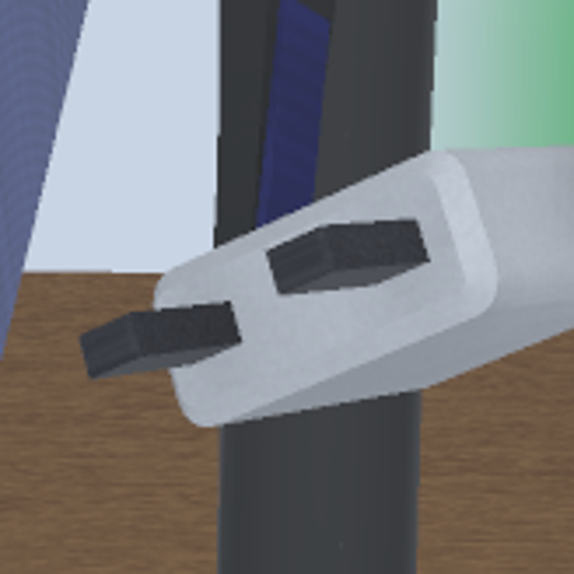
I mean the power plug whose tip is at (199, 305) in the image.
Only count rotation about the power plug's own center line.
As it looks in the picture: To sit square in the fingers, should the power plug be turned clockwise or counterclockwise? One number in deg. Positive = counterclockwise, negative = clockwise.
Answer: -13
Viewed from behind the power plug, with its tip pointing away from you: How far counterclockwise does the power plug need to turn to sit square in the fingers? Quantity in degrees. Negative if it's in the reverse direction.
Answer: 13
